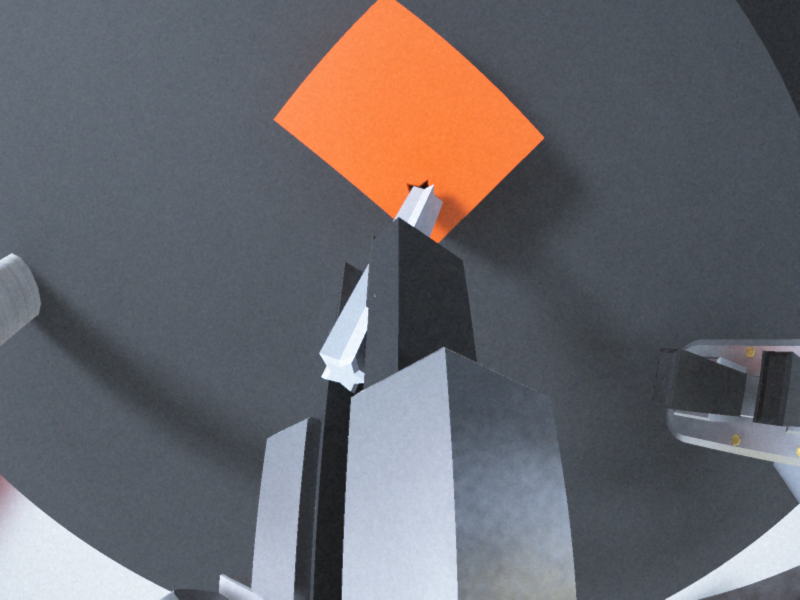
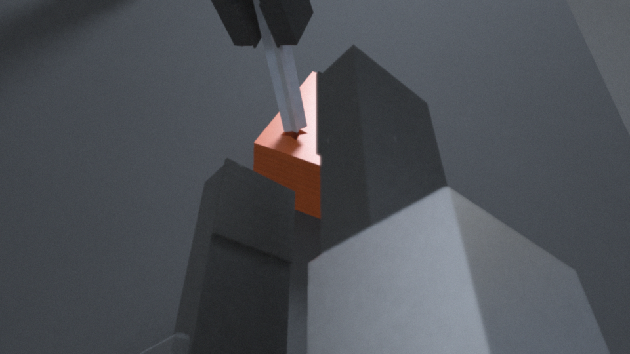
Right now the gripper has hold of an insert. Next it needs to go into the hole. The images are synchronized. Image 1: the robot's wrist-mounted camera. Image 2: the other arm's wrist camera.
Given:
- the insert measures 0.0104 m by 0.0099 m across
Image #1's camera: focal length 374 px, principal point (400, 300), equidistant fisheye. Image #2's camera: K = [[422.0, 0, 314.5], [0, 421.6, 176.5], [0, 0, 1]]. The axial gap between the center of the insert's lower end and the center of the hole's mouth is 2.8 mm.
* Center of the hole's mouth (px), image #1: (420, 196)
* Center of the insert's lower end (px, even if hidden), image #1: (426, 197)
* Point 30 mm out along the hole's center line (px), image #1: (424, 219)
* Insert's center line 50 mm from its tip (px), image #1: (382, 291)
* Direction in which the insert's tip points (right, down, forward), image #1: [0.24, -0.61, 0.75]
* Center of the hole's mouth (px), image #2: (293, 131)
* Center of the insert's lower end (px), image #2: (295, 128)
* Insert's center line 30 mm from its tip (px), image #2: (281, 63)
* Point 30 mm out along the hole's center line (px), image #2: (299, 71)
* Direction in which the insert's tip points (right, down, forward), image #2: [0.16, 0.80, 0.58]
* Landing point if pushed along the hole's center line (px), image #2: (294, 133)
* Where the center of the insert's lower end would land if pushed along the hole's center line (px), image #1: (426, 195)
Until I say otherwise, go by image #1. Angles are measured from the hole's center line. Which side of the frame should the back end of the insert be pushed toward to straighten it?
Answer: Right
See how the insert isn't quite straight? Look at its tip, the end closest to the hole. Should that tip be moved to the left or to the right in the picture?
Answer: Left
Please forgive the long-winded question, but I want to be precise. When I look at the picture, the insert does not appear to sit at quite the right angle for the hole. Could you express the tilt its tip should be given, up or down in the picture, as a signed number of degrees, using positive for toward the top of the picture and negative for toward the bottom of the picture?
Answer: -12°
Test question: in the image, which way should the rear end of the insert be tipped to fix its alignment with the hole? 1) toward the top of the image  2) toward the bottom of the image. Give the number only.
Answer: 1
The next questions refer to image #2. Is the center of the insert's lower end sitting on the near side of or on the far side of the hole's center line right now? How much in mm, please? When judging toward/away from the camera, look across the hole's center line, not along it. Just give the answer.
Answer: Near side, 1.4 mm
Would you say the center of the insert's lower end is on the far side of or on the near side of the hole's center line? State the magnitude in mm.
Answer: Near side, 1.4 mm
